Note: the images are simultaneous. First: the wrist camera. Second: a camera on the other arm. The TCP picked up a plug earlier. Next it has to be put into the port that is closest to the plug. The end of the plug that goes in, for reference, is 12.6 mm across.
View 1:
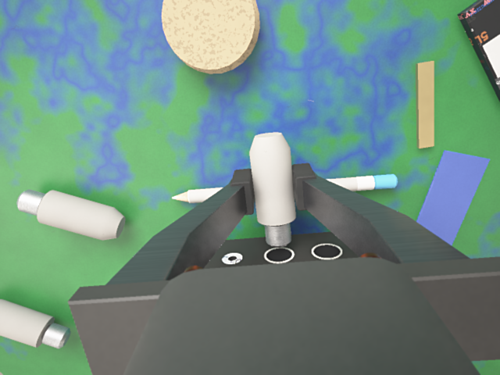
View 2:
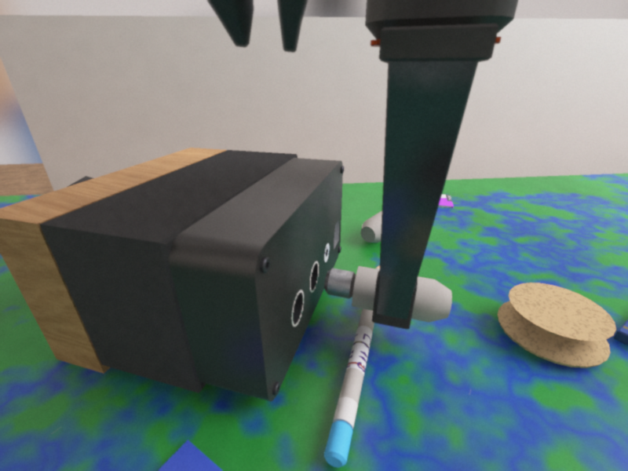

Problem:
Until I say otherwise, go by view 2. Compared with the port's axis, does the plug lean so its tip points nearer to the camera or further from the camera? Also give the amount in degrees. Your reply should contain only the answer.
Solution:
1.9 degrees nearer
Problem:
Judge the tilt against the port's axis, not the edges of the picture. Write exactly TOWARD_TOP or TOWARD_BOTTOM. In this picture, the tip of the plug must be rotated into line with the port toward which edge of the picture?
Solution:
TOWARD_BOTTOM
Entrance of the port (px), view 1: (279, 254)
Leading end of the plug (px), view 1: (279, 243)
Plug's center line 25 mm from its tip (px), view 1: (274, 196)
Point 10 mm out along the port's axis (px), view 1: (277, 237)
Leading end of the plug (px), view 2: (326, 280)
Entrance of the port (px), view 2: (314, 276)
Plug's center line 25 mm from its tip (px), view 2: (379, 290)
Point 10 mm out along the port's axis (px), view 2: (334, 280)
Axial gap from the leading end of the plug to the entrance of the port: 6 mm
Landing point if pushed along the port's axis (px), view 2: (314, 278)
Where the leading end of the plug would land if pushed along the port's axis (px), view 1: (280, 254)
